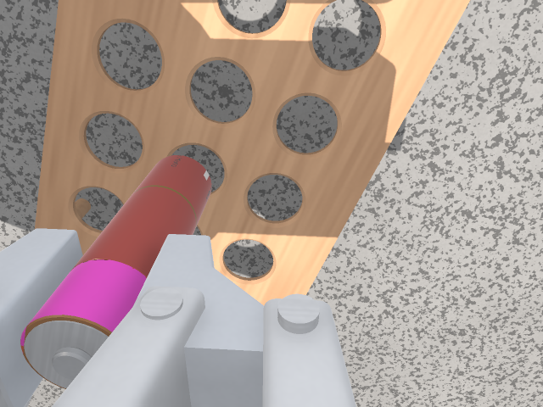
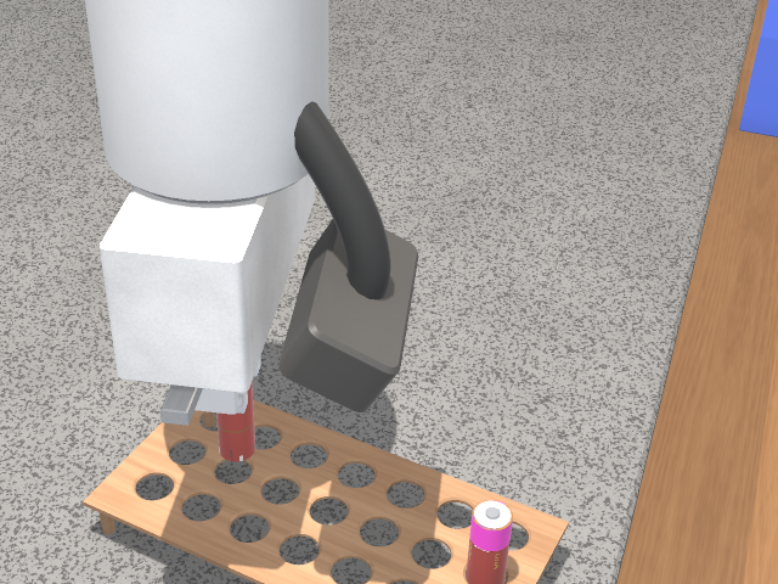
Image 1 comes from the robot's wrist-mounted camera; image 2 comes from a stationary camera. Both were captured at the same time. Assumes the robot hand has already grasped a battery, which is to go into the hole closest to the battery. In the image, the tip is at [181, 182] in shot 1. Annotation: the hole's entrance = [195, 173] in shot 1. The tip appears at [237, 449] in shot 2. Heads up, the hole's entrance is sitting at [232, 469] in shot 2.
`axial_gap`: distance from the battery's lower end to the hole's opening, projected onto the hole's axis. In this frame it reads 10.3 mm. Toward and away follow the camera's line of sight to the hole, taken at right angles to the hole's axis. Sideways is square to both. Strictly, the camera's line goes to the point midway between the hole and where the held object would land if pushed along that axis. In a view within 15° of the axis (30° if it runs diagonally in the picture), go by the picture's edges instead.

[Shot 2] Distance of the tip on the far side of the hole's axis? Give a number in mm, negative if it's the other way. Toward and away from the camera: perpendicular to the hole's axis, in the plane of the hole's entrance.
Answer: 0.1
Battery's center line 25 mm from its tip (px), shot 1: [145, 244]
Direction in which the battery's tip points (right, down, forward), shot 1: [0.06, -0.48, 0.88]
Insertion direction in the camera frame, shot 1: [0.05, -0.47, 0.88]
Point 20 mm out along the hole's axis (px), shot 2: [230, 432]
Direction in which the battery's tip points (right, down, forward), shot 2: [-0.03, 0.81, 0.59]
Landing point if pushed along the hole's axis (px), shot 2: [238, 468]
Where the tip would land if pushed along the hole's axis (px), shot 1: [191, 165]
